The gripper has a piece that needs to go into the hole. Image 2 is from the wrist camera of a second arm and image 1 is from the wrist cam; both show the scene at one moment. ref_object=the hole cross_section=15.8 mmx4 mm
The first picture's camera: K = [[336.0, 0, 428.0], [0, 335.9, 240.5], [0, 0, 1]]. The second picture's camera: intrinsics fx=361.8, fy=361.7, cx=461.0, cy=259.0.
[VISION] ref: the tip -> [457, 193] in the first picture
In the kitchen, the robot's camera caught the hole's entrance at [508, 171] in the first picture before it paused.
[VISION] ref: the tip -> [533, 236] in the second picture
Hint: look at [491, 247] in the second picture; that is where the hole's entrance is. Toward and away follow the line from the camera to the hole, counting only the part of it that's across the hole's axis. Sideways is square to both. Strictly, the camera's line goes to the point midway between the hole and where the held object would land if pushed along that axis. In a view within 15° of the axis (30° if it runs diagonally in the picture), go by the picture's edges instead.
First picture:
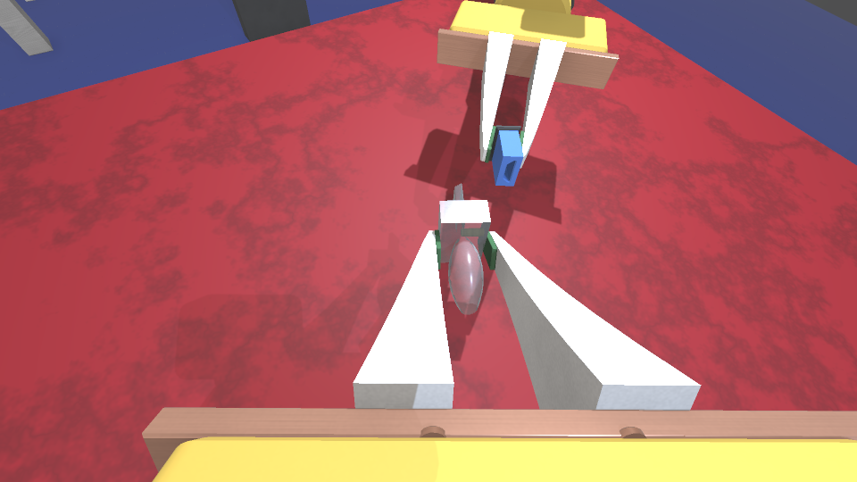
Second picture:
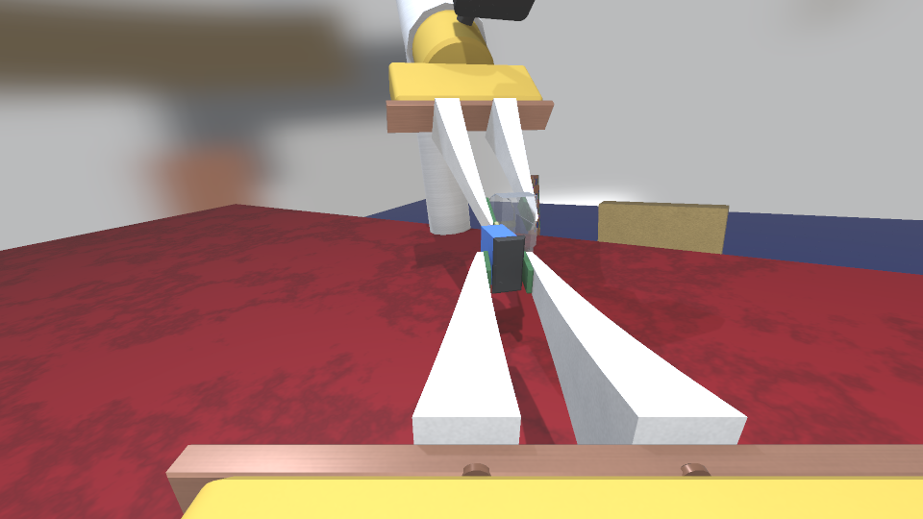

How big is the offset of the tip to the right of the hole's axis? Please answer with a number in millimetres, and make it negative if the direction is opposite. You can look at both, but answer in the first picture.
-28.8
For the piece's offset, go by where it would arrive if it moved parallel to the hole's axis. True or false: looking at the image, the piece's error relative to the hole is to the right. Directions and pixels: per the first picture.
False
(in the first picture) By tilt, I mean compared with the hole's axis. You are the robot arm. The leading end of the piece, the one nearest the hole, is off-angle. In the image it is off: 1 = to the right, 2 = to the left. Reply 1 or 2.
2
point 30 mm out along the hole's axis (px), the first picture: [516, 214]
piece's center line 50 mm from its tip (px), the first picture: [465, 277]
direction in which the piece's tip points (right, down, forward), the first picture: [-0.03, -0.84, 0.54]
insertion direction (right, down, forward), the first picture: [0.00, -0.84, 0.55]
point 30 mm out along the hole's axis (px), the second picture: [474, 229]
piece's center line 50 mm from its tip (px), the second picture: [499, 213]
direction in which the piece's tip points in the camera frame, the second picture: [0.28, 0.36, -0.89]
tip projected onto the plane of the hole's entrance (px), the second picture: [546, 245]
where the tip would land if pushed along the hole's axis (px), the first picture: [455, 173]
